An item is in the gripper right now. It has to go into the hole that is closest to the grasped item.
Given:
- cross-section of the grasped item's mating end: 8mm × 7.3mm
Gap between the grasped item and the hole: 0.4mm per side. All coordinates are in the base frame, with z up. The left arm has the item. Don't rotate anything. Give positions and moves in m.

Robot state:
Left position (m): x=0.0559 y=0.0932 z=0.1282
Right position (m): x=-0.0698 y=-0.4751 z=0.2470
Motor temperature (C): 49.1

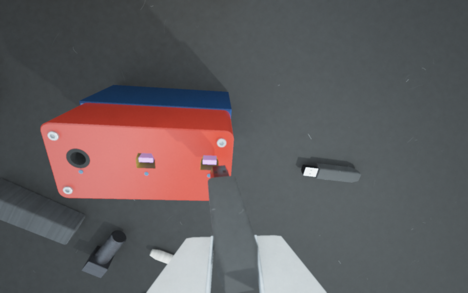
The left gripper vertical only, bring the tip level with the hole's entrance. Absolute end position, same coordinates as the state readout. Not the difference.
x=0.0559 y=0.0932 z=0.1192

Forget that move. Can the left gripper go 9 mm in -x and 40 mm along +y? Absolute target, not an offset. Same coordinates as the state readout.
x=0.0469 y=0.1332 z=0.1282
